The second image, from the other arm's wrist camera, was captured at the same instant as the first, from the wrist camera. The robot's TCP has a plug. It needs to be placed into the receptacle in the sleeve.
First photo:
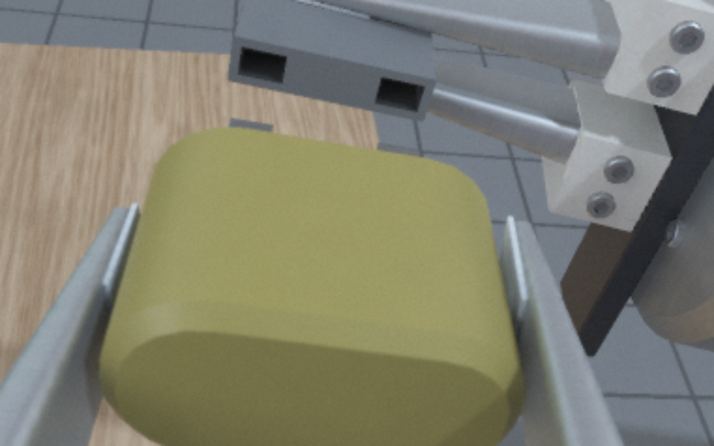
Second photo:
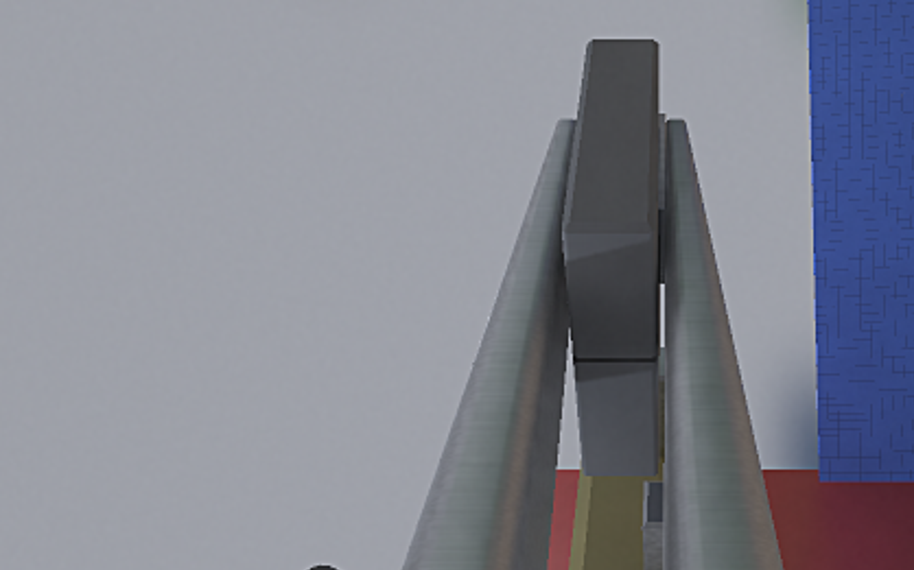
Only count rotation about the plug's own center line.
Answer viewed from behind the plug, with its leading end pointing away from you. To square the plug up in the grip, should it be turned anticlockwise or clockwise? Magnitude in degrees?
10° anticlockwise
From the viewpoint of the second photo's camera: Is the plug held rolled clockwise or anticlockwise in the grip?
anticlockwise
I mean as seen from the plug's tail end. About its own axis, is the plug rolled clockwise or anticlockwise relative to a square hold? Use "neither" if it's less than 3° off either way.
clockwise
